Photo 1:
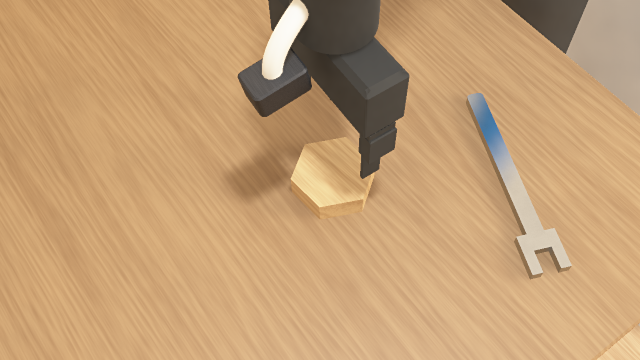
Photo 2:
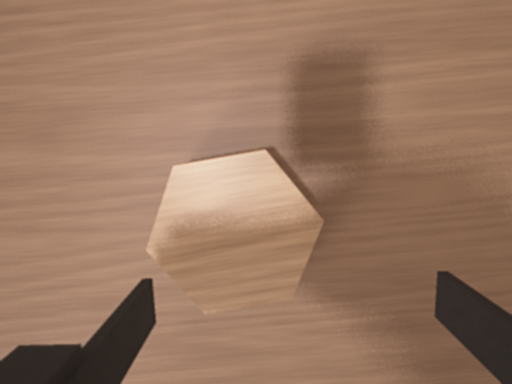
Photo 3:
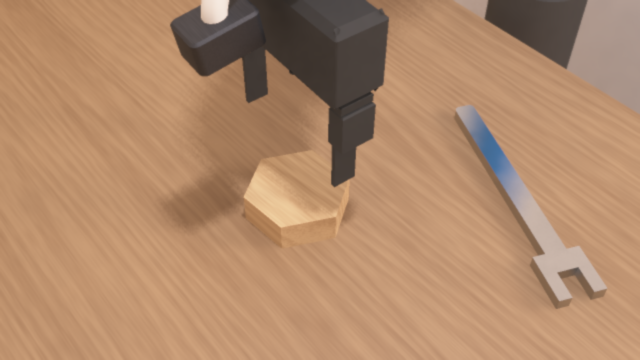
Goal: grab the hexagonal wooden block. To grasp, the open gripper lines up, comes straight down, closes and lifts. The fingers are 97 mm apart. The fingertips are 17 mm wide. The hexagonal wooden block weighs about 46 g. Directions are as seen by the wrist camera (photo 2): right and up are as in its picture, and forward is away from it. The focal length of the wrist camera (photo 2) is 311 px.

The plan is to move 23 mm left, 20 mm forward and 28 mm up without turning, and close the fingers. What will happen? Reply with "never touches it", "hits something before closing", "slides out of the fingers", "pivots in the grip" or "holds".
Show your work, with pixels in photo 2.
Open fingertips: [114, 216] and [349, 209]
Their height above the table: 18 mm
Way in: clear.
The fingers overlap it by 4 mm from their tips.
Width at the pads: 69 mm
Once gripped, the pads press on it about 10° from head-on.
Weight: about 46 g
Center of mass: [236, 228], 9 mm horizontally from the middle of where it's gripped
The pads can hold that.
Answer: holds

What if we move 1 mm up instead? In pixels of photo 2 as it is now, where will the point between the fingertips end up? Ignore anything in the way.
[292, 292]

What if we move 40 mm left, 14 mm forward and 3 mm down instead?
[188, 292]

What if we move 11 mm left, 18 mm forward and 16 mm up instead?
[260, 242]

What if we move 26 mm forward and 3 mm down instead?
[286, 282]

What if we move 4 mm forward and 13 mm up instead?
[292, 255]

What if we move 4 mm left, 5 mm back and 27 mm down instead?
[282, 382]

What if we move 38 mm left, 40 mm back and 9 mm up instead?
[144, 317]
